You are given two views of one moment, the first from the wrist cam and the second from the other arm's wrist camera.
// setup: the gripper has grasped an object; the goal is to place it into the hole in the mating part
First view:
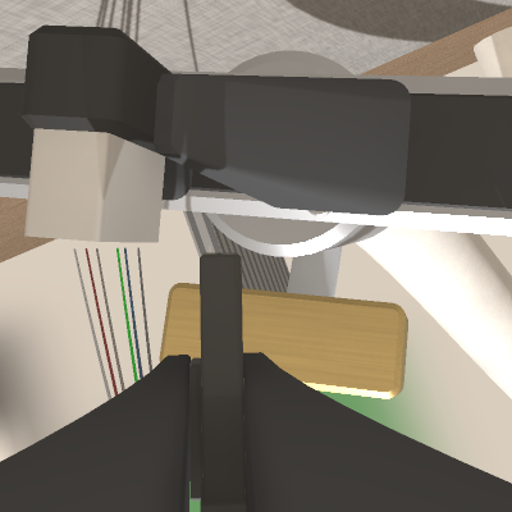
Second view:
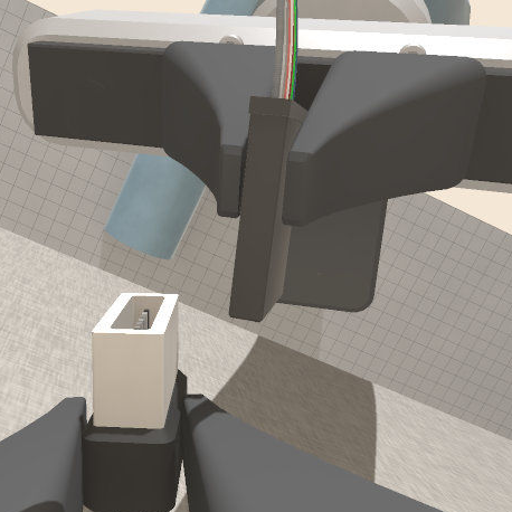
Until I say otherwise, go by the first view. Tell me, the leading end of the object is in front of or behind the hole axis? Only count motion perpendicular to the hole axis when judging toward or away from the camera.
in front
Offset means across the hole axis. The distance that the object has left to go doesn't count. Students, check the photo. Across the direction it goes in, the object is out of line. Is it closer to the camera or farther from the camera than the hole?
Closer
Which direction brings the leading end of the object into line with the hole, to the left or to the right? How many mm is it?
left, 14.8 mm
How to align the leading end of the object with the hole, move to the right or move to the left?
left
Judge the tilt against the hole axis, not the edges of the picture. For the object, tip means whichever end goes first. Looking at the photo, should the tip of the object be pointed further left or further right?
It should be pointed further right.
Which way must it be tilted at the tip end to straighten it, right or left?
right
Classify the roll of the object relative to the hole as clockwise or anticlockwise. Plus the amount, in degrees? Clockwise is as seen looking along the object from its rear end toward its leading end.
clockwise, 12°
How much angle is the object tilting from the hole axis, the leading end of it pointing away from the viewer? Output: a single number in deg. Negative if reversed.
1
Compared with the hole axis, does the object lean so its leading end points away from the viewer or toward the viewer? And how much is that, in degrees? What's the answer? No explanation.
away, 1°
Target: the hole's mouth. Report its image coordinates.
(98, 239)
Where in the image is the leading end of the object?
(219, 253)
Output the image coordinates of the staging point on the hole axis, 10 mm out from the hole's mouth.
(91, 318)
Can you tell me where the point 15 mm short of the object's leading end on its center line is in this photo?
(221, 380)
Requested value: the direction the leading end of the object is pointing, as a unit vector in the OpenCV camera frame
[-0.02, -1.00, 0.06]
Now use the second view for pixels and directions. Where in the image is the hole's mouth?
(140, 310)
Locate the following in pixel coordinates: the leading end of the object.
(257, 305)
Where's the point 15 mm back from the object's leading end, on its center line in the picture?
(270, 200)
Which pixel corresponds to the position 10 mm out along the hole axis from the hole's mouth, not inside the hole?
(139, 240)
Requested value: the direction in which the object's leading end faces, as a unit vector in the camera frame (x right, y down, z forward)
[-0.10, 0.98, 0.18]
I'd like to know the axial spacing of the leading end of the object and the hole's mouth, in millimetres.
0.5 mm
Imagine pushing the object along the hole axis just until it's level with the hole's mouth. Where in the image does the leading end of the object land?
(257, 308)
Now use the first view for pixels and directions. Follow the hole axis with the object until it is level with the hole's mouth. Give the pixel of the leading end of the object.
(220, 249)
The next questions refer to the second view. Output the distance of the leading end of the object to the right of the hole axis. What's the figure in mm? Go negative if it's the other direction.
16.5
